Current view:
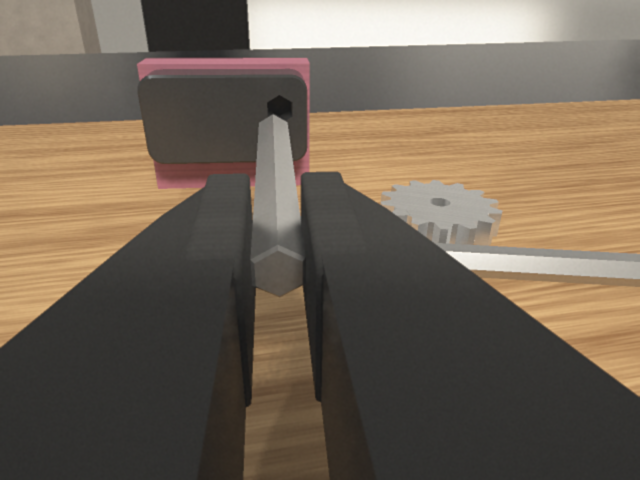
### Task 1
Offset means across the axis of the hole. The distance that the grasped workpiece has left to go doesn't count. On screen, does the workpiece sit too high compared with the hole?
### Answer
Yes

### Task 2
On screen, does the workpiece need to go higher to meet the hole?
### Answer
No

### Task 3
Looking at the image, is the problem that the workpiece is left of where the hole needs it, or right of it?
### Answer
It's left of it.

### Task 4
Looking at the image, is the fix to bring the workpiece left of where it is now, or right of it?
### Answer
The fix is to bring it right.

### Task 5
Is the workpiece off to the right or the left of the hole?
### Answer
It's off to the left.
